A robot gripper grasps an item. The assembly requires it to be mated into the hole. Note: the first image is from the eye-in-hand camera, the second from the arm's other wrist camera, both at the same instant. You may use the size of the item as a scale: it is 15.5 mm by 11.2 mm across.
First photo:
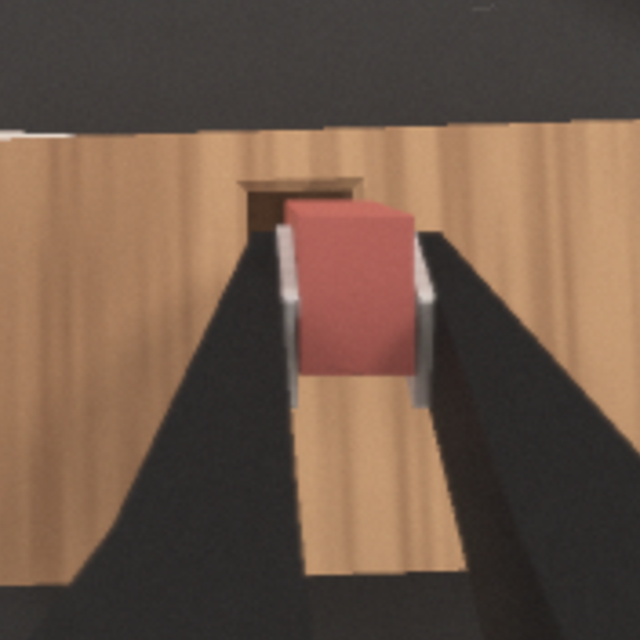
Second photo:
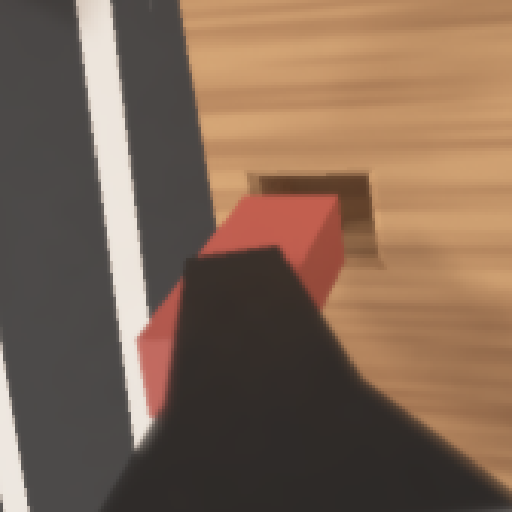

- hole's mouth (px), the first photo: [302, 259]
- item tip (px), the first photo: [329, 259]
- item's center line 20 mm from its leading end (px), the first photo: [339, 272]
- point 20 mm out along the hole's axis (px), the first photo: [309, 265]
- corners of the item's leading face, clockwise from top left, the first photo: [286, 200], [371, 200], [372, 319], [286, 319]
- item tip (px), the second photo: [294, 228]
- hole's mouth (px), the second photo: [315, 219]
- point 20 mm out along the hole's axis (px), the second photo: [280, 271]
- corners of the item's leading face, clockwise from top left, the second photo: [243, 195], [338, 195], [345, 261], [251, 259]
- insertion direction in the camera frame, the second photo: [0.38, -0.32, 0.87]
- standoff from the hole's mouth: 11 mm
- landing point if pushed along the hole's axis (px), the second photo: [312, 202]
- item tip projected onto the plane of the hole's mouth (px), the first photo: [324, 257]
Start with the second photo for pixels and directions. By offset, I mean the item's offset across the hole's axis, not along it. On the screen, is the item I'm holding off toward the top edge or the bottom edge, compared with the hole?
top
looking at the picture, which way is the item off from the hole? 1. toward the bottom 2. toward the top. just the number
2
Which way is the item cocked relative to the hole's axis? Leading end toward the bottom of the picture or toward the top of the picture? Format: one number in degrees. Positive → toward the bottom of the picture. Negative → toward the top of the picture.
0
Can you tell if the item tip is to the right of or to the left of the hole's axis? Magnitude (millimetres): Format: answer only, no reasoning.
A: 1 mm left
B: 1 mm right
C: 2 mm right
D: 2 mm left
A
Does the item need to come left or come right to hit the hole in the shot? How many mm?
Right, 1 mm
